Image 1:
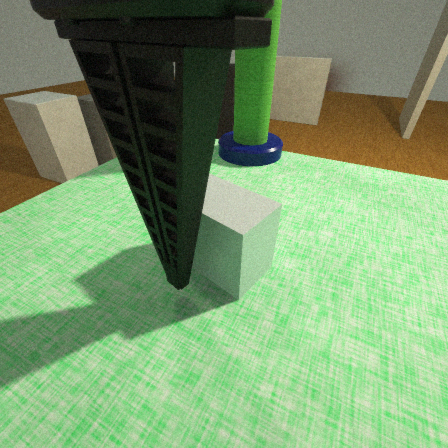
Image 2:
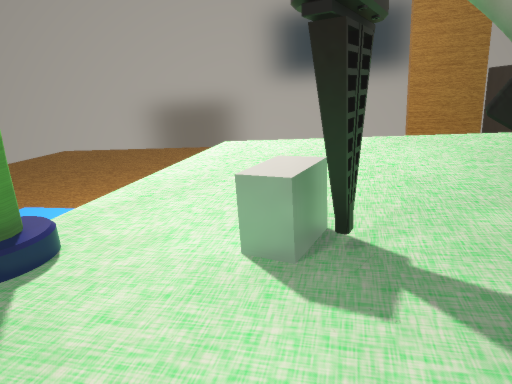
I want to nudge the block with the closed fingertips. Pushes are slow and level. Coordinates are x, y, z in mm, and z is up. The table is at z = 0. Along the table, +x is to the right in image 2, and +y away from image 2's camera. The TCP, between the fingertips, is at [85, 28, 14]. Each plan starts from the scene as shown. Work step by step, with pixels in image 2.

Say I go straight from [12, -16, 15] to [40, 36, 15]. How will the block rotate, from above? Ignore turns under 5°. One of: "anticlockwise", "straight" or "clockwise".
Center of mass: [285, 203]
Path: [231, 265] to [276, 227]
Looking along the push, its line passes 1 mm left of the center of mass.
That leaves almost no lever to turn it.
Answer: straight

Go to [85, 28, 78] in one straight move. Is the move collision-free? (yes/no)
Path of the gripper's tip: [344, 230] to [344, 133]
Height above the table: 14 mm to 78 mm
Nothing is in the way.
Answer: yes

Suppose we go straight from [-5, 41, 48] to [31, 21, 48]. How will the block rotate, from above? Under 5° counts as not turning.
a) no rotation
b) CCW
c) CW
Center of mass: [285, 203]
Path: [208, 184] to [260, 189]
Looking along the push, its line passes 32 mm right of the center of mass.
Pushing on the right turns it counterclockwise.
Answer: b
